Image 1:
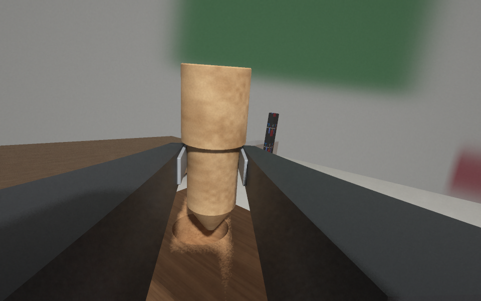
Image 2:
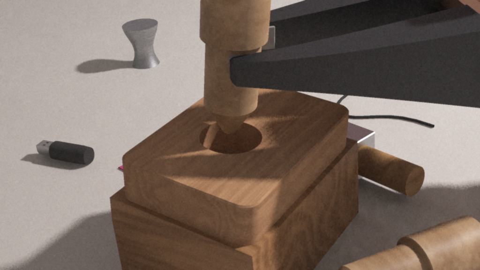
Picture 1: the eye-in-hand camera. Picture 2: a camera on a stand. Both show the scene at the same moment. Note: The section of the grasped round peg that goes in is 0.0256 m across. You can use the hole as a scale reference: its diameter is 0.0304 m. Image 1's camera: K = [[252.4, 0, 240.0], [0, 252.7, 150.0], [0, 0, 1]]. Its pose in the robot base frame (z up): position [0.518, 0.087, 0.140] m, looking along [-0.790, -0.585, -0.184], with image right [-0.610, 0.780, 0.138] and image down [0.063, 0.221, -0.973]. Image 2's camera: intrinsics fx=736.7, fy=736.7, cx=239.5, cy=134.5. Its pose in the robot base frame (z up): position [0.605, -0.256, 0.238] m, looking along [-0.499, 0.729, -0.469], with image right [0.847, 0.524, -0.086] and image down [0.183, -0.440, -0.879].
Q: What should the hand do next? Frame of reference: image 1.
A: Tilt the grasped round peg's back end 2° to the far side, pivoting on its tip. Move the grasped round peg 0.0053 m left. Then slide it straight in.
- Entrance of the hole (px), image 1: (200, 227)
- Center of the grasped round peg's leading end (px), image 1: (210, 226)
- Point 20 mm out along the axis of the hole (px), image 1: (201, 193)
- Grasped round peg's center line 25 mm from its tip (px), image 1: (212, 185)
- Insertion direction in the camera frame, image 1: [-0.07, 0.96, 0.27]
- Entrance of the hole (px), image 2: (230, 136)
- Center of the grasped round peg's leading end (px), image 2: (228, 130)
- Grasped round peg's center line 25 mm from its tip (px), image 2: (231, 85)
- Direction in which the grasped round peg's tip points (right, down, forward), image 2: [-0.05, 0.85, 0.52]
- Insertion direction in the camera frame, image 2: [-0.01, 0.85, 0.52]
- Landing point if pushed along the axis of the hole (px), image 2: (228, 131)
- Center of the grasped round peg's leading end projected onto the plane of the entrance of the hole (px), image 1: (210, 227)
